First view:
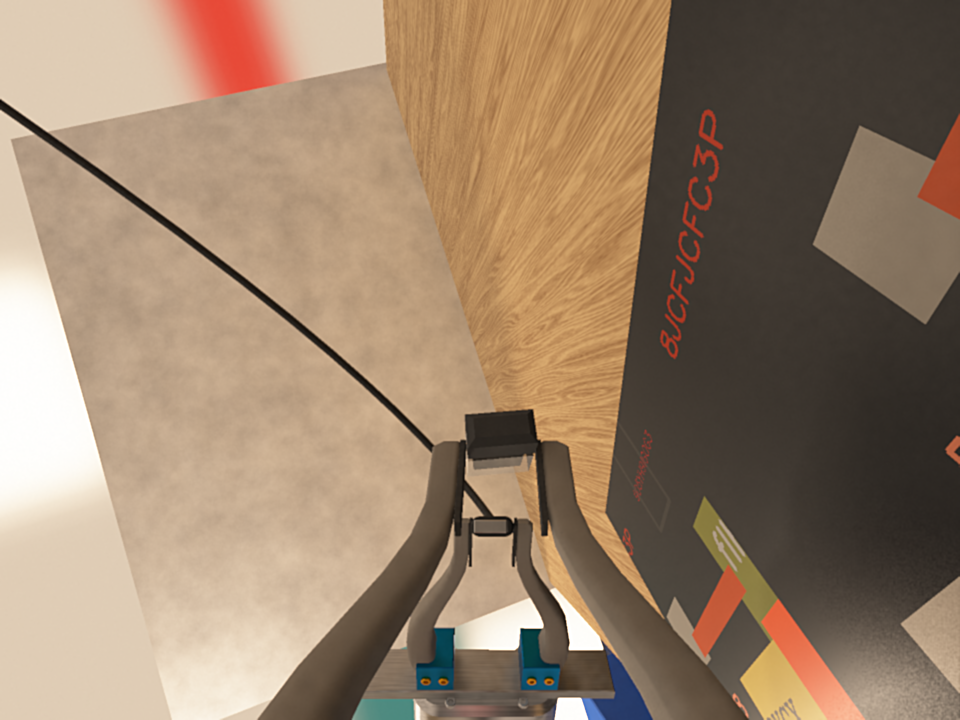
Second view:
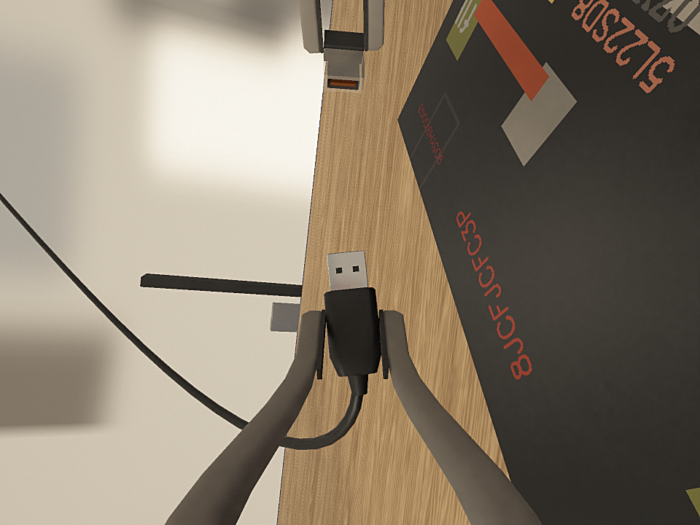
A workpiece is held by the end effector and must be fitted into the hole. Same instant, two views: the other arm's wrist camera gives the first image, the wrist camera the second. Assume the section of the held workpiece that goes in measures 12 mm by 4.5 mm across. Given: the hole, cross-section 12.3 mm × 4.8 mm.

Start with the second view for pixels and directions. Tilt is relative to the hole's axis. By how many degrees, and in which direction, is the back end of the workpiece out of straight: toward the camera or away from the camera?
10.5°, away from the camera
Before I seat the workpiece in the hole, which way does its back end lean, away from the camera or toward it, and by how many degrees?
Away from the camera, by 10.5 degrees.
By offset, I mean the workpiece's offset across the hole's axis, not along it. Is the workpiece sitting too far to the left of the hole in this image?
No
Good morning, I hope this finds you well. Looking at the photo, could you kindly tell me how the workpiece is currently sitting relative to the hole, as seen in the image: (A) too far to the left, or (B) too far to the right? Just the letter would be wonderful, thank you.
B
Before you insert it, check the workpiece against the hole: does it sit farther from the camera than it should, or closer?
Closer
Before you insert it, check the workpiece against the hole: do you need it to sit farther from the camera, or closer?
Farther
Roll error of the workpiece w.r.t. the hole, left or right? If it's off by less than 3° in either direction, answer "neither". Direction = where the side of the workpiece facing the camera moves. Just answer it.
Left
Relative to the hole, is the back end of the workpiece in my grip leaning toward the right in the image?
Yes
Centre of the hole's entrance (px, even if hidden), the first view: (496, 458)
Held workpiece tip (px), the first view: (490, 526)
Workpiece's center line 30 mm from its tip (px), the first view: (494, 526)
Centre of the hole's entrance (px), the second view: (343, 84)
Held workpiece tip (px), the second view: (345, 253)
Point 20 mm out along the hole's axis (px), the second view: (343, 128)
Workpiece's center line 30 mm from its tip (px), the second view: (355, 347)
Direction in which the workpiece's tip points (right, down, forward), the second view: [-0.10, -0.99, 0.14]
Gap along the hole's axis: 70.6 mm
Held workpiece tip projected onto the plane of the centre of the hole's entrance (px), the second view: (345, 77)
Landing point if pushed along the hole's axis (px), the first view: (500, 472)
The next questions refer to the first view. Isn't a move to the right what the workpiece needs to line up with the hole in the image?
No
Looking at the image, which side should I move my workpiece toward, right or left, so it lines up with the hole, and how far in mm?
Left, 1.6 mm
